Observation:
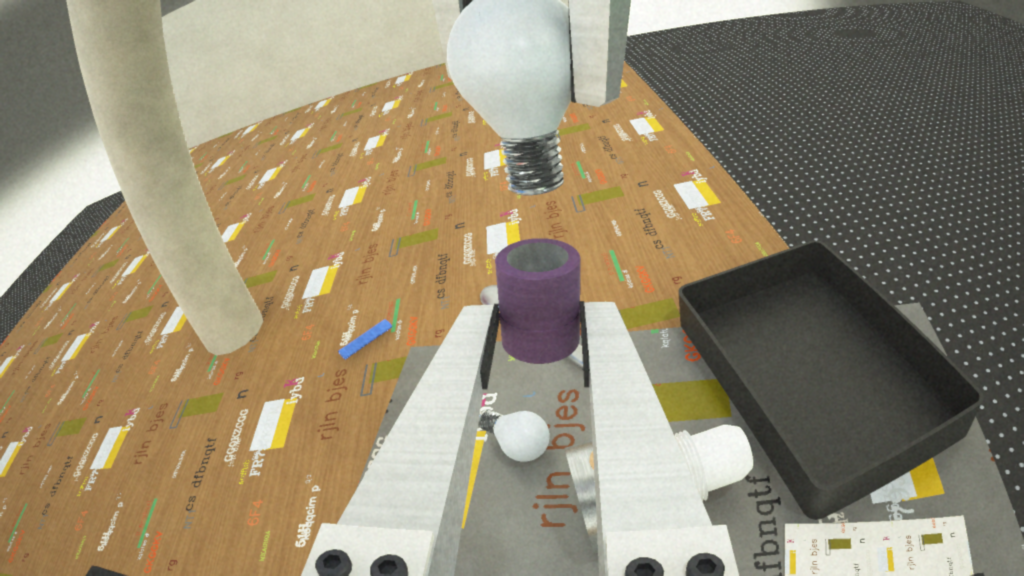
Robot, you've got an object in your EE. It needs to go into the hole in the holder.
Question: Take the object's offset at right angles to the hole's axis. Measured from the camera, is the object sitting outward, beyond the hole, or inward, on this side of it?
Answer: Outward

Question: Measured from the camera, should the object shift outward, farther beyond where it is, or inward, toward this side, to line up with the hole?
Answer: Inward

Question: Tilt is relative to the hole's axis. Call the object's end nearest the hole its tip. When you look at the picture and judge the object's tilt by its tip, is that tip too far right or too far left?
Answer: The tip is too far right.

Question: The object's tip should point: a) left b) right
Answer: a
